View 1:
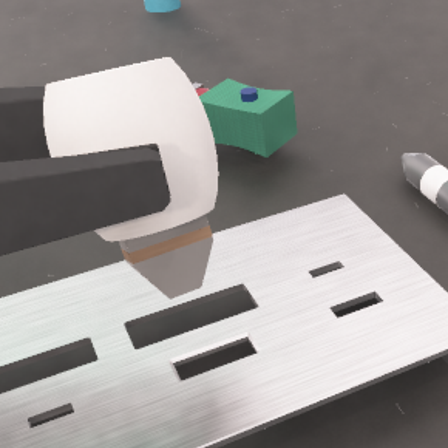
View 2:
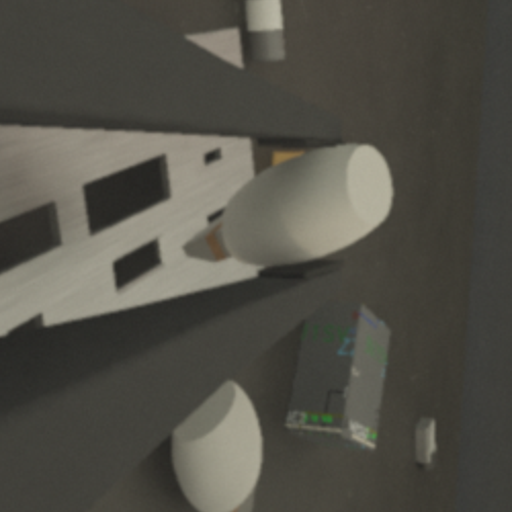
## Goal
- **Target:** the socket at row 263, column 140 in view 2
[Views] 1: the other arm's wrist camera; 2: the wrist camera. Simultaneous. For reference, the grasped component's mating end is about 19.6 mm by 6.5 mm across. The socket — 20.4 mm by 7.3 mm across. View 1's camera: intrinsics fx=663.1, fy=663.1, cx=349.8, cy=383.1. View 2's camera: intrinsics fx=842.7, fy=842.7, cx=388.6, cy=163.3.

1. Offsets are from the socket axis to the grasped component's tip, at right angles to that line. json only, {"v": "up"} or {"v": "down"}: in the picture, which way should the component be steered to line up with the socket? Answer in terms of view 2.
{"v": "down"}
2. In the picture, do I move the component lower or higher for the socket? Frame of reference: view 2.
Move it lower in the picture.
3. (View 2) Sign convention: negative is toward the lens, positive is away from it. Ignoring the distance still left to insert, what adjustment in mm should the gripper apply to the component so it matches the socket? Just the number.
4
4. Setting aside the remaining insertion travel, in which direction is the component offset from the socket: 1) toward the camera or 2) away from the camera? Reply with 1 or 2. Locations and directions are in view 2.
1
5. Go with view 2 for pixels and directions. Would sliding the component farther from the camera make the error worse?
No
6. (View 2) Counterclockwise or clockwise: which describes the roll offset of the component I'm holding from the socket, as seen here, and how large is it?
Counterclockwise, 7°.
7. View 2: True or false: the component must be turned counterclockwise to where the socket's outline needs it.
False
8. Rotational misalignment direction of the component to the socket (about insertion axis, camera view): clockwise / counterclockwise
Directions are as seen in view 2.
counterclockwise
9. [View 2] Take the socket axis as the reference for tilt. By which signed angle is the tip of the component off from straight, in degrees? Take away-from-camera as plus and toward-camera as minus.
+7°
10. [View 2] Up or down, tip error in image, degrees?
Down 17°
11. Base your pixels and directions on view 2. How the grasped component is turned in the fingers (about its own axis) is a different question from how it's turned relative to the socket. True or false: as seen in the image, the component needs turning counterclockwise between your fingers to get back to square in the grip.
False
